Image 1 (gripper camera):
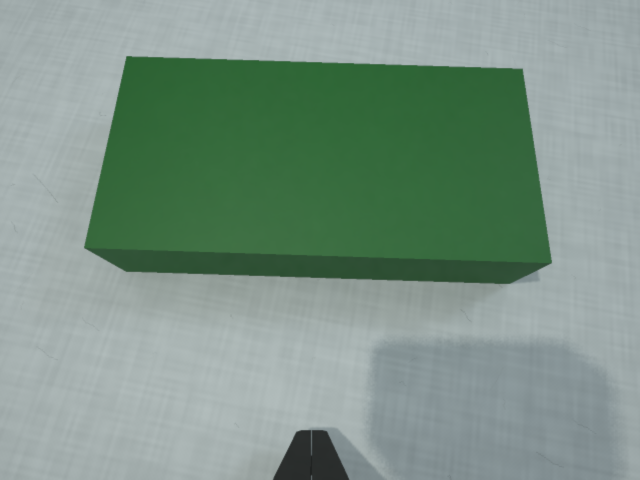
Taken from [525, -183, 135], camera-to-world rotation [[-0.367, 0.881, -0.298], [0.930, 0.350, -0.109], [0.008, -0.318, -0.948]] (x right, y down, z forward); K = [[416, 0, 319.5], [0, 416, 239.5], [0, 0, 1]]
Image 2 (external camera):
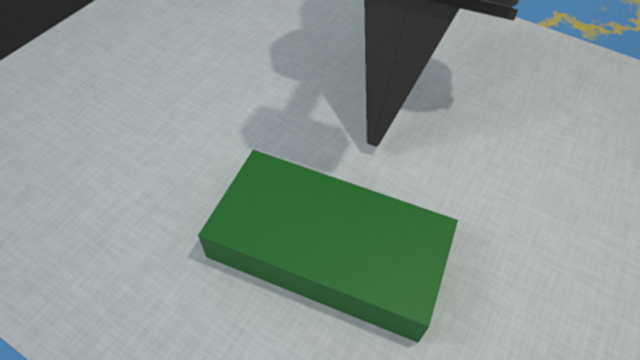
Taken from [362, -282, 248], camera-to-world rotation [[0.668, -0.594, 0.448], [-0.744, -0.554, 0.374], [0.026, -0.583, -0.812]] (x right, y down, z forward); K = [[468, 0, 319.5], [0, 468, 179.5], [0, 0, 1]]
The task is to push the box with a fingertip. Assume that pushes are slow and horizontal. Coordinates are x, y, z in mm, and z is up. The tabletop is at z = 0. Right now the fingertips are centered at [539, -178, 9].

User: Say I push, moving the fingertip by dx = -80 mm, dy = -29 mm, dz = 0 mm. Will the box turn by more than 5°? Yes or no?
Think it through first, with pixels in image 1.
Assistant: The push goes from [311, 438] to [319, 162].
In image 1, it goes mostly up.
The center of mass is at [320, 171]. Projected to the push's height, it's at [320, 177].
The push's line passes through the center of mass.
Pushing up, through the center of mass, slides it with almost no turn.
Answer: No
